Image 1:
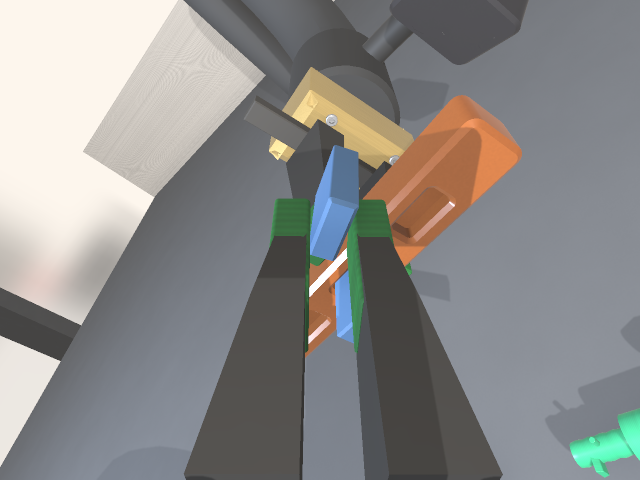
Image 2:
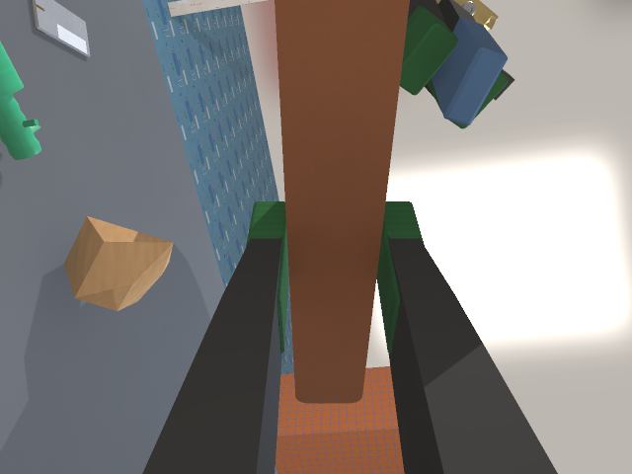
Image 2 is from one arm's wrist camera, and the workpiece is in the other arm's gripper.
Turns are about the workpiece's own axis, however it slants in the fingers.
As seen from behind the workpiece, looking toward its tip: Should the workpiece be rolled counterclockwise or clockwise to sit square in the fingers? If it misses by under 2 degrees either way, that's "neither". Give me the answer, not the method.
counterclockwise

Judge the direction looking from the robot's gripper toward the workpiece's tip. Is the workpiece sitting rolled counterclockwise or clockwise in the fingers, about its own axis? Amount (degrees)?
clockwise, 16 degrees
